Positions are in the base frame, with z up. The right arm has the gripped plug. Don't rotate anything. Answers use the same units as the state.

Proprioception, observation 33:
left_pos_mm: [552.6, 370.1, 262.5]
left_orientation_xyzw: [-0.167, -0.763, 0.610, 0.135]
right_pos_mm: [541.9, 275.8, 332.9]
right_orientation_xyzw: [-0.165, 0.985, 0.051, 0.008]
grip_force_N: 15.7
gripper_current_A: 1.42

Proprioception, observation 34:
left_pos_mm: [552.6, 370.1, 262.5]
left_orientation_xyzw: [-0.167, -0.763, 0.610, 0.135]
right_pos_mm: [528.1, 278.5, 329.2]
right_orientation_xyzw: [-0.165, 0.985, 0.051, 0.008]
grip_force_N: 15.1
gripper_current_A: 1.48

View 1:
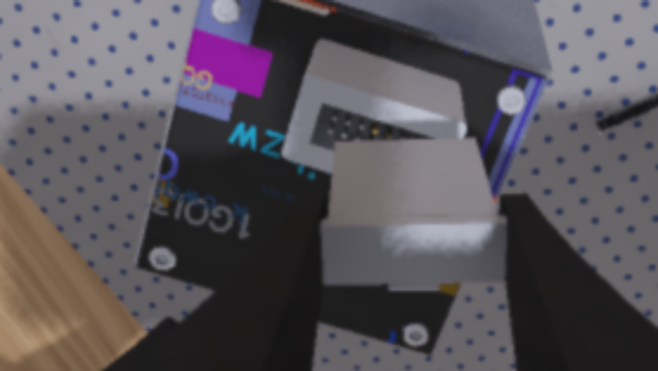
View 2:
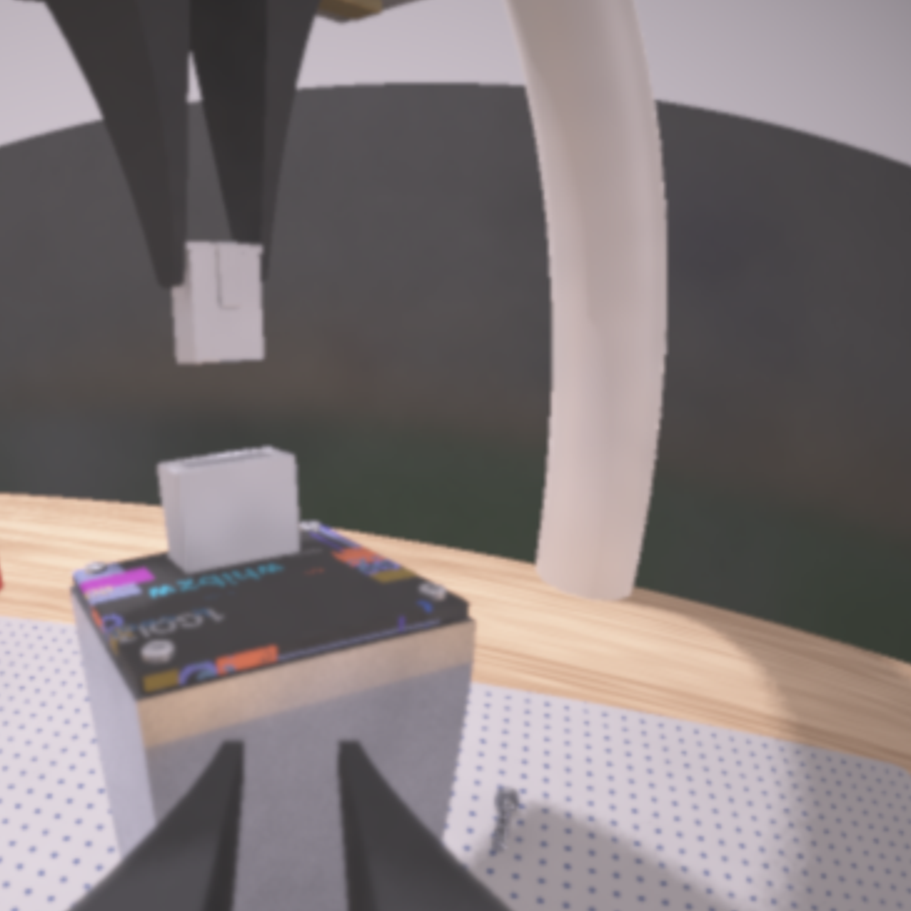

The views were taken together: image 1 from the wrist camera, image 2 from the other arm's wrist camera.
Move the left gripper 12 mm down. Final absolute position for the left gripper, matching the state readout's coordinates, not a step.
[552.6, 370.1, 250.5]
